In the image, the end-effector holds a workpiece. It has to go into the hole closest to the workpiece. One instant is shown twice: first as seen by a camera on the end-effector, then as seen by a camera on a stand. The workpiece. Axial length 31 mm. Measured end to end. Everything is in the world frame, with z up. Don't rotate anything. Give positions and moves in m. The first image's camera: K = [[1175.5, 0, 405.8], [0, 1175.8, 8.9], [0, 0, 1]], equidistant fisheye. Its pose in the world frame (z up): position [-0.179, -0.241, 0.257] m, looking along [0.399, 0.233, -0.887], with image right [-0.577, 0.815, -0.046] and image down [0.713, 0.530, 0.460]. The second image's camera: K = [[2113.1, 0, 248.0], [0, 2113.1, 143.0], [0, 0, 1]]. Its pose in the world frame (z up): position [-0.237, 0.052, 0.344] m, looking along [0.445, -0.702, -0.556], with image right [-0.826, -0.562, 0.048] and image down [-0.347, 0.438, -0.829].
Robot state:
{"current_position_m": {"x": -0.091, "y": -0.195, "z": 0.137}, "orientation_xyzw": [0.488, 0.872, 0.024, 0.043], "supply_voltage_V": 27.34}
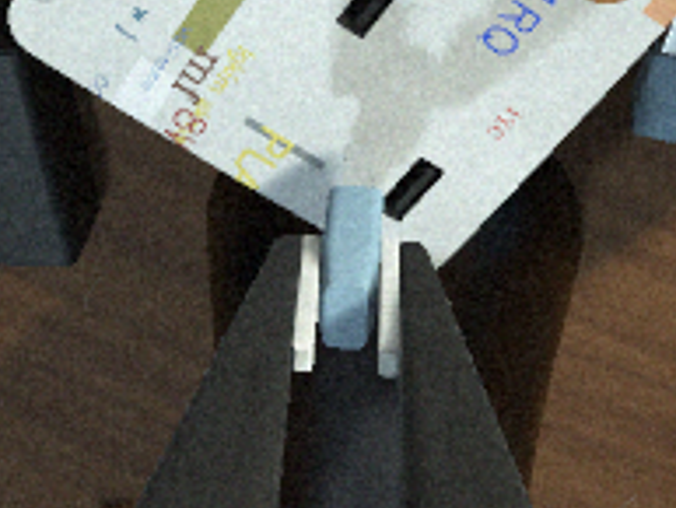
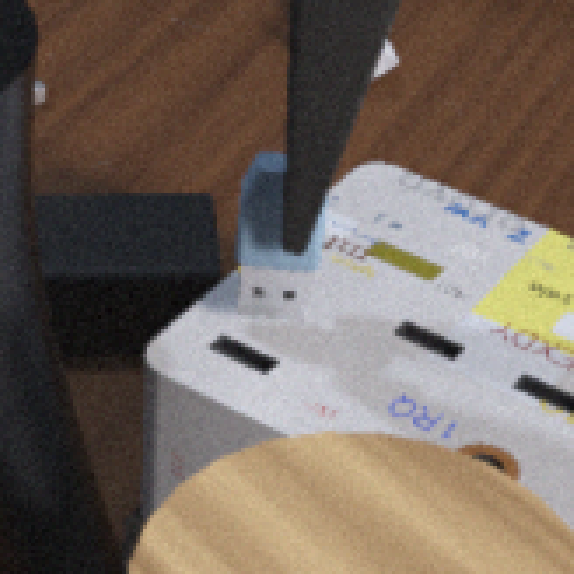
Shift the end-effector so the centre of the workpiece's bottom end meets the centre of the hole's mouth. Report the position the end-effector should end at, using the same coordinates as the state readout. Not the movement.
{"x": -0.091, "y": -0.186, "z": 0.133}
